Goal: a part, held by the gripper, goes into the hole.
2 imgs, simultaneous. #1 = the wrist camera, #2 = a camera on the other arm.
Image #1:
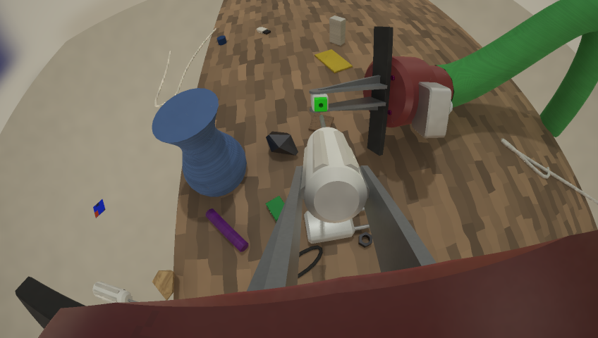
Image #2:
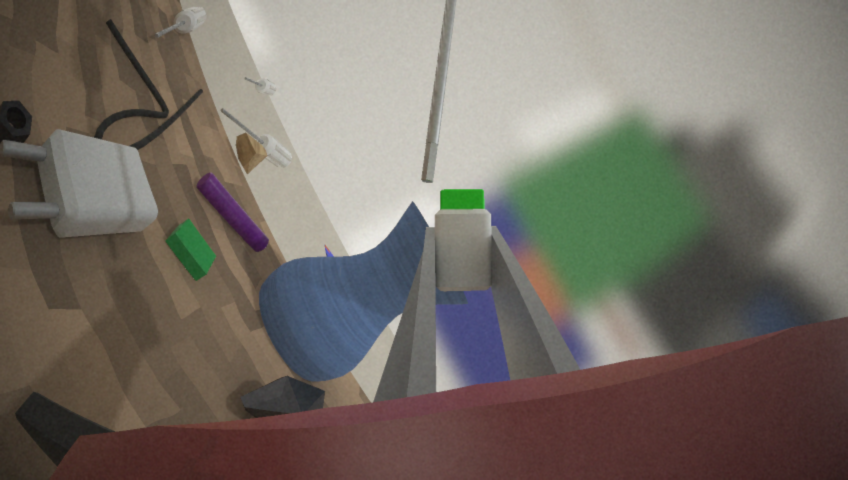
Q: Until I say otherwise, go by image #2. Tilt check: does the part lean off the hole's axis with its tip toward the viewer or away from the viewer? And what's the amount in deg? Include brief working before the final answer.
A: Tip at [427, 181]
50 mm back along its center line: [448, 22]
If it were straight, that would be at [423, 14]
The difference has a component of 6.5 px away from the viewer
At about 1.88 px/mm, that's 6.5 / 1.88 = 3.5 mm
Its rear end leans asin(3.5 / 50) = 4° that way, so its tip points toward the viewer
=> 4 deg toward

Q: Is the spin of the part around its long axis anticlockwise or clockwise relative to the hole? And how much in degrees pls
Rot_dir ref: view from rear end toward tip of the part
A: Hard to tell from this view: probably between 3 deg anticlockwise and 39 deg anticlockwise. A closer look or another angle would help.
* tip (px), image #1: [321, 116]
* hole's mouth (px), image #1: [320, 105]
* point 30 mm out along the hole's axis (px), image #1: [325, 117]
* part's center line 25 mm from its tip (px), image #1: [322, 123]
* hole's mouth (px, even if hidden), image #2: [460, 191]
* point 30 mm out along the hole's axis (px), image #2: [456, 81]
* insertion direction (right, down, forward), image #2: [0.02, 1.00, 0.00]
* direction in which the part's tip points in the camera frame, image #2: [-0.13, 0.99, -0.07]
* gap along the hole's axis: 2.6 mm
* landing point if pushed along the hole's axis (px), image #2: [427, 192]
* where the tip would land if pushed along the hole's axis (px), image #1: [321, 115]

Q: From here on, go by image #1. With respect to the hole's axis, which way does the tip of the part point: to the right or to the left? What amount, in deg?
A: 1 deg right

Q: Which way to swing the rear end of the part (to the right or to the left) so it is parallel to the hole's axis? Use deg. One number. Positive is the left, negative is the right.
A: -1
